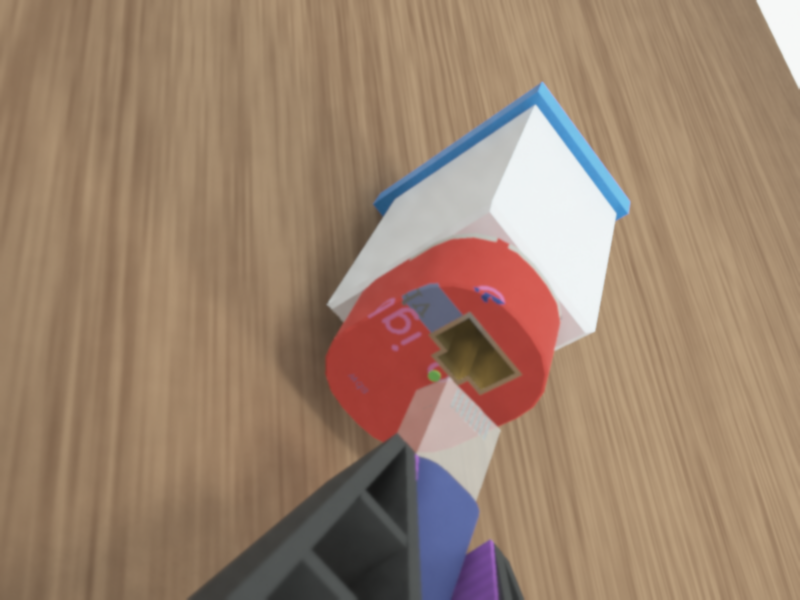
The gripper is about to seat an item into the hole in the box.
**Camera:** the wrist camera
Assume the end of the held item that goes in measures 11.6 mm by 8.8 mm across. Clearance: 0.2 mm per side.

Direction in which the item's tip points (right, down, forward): [0.33, -0.64, 0.70]
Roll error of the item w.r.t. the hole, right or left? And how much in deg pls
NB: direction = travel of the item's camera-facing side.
Left, 1 degree
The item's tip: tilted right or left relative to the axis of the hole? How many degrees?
Right, 2 degrees
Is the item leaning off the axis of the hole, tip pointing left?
No
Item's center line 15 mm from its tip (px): [426, 490]
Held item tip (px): [458, 409]
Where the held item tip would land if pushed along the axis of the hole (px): [479, 352]
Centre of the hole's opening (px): [475, 354]
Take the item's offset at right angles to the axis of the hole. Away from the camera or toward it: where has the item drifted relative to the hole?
Toward it
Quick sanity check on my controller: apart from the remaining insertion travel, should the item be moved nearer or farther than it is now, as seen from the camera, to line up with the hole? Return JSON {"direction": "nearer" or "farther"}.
{"direction": "farther"}
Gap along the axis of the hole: 14.2 mm
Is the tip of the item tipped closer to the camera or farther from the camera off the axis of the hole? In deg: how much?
Closer, 9 degrees
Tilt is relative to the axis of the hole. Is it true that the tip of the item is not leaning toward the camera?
No
